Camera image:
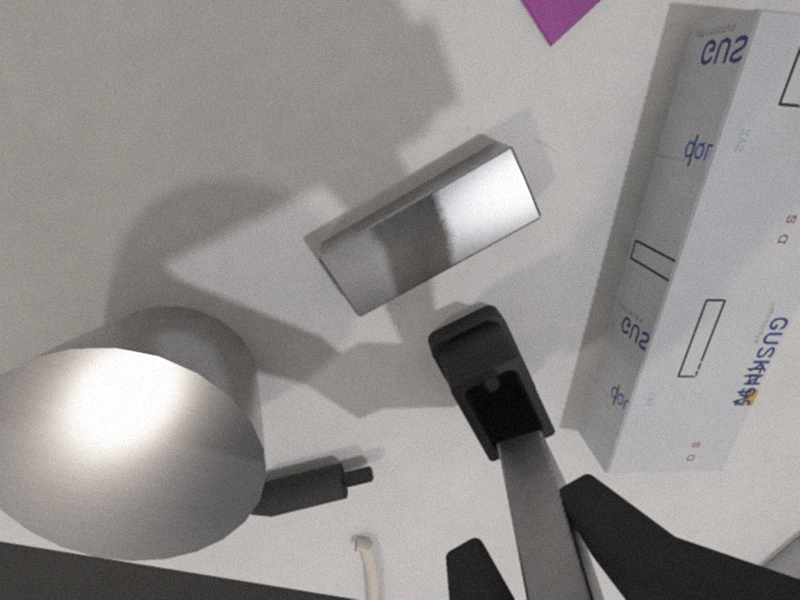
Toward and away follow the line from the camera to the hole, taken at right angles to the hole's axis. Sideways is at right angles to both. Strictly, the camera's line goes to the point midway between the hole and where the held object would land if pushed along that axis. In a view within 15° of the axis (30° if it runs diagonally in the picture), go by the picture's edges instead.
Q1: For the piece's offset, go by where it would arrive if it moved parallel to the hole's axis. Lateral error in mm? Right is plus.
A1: 0.7 mm

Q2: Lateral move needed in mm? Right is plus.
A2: -0.7 mm

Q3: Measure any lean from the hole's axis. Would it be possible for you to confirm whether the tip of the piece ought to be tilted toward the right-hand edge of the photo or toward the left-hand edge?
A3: It ought to be tilted toward the left-hand edge.

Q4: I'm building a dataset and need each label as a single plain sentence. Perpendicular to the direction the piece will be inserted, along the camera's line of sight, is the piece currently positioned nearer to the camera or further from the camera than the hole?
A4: It is positioned further from the camera.
